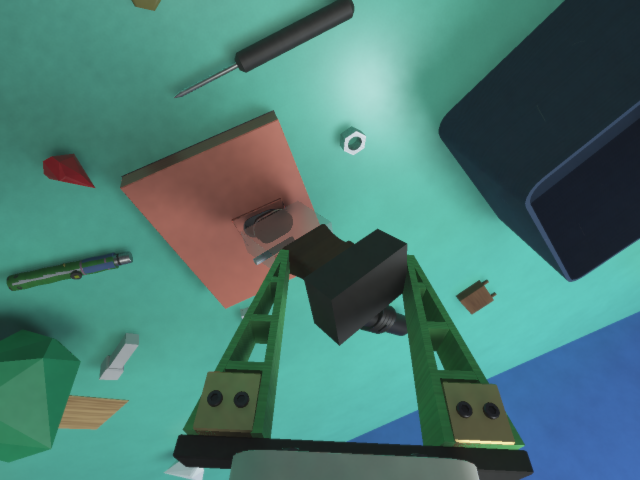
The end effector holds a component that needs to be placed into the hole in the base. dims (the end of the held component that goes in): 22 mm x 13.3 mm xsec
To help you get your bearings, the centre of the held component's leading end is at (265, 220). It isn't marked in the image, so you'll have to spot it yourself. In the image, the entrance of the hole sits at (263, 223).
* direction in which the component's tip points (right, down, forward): [-0.63, -0.40, 0.66]
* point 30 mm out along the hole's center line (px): (274, 257)
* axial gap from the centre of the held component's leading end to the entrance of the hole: 4 mm
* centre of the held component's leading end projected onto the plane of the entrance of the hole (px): (263, 216)
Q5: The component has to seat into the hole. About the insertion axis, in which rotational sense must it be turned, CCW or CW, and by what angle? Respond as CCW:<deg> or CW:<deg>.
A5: CCW:11
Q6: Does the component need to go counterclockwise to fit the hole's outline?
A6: Yes
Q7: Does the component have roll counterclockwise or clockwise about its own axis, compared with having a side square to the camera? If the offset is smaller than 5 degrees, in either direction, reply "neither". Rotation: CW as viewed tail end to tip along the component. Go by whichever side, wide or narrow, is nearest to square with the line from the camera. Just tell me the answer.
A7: clockwise
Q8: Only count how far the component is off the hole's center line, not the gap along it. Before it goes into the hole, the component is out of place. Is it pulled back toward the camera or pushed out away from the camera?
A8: Pulled back
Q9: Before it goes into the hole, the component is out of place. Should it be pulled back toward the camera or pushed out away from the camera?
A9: Pushed out
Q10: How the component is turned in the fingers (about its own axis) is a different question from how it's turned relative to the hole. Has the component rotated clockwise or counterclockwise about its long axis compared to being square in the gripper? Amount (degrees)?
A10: counterclockwise, 13 degrees
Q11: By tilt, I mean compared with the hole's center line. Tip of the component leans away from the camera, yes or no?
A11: Yes
